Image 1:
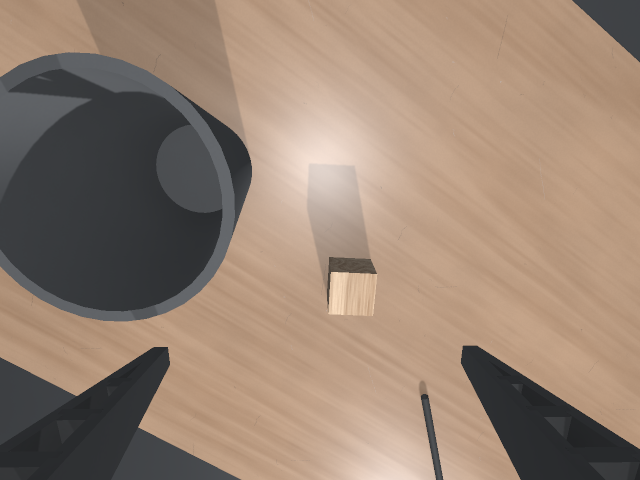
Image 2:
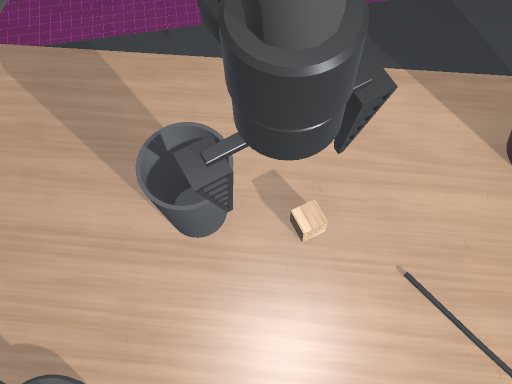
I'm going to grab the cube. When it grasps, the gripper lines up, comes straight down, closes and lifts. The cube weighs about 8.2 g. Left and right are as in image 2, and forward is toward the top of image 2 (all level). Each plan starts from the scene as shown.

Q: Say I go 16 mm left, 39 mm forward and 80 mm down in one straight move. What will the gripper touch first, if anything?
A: The cup

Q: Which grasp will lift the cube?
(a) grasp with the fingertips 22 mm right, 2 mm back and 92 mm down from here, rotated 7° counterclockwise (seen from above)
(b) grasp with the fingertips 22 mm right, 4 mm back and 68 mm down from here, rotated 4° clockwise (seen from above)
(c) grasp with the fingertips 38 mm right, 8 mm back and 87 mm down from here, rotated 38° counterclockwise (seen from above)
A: (a)

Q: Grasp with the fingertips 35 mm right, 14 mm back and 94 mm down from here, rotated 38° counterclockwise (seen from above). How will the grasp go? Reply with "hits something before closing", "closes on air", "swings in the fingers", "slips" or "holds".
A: slips
